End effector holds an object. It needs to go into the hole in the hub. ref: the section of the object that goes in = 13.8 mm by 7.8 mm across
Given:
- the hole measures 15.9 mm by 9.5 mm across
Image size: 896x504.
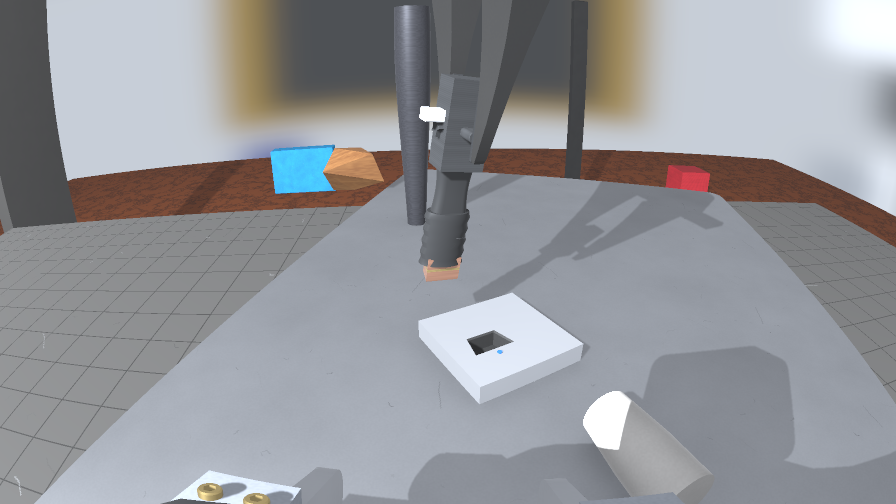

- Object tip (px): (438, 275)
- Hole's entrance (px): (487, 341)
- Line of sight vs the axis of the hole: 54.6°
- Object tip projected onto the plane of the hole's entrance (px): (438, 314)
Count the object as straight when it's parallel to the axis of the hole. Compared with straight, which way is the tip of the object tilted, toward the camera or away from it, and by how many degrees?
Away from the camera, 2.6°
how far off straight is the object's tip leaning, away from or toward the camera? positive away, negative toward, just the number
+2.6°
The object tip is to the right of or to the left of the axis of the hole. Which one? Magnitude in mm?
19.7 mm left
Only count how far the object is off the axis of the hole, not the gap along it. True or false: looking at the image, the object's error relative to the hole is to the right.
False
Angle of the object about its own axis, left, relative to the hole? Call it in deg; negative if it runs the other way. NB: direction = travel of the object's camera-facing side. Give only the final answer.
+5.4
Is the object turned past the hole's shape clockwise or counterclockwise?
clockwise
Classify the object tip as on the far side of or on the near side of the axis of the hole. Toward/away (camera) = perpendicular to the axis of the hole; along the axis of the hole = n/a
Far side
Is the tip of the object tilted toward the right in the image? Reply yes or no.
no
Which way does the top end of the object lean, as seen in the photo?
Right
